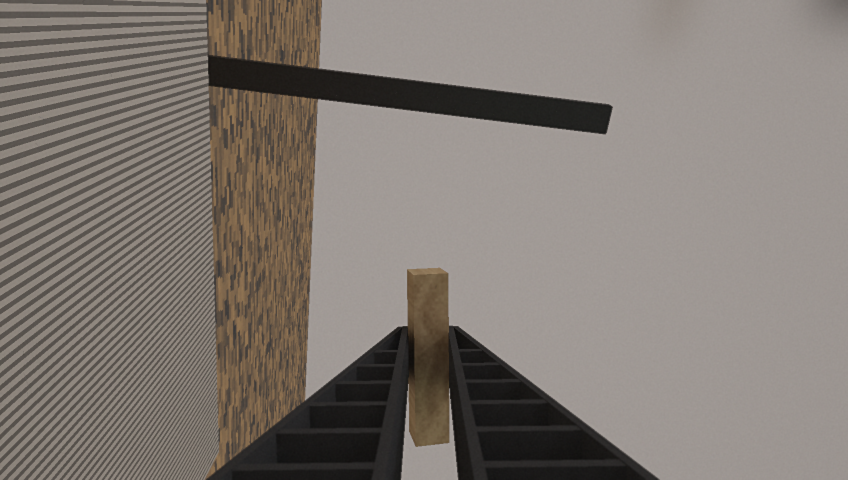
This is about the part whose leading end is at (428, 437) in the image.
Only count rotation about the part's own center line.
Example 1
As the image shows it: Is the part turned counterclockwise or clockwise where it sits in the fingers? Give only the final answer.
Counterclockwise

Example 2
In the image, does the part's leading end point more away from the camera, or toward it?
Away

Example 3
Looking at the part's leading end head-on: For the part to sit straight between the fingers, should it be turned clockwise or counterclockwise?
Counterclockwise

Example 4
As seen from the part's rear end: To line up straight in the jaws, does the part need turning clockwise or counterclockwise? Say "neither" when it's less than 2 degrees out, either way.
Clockwise
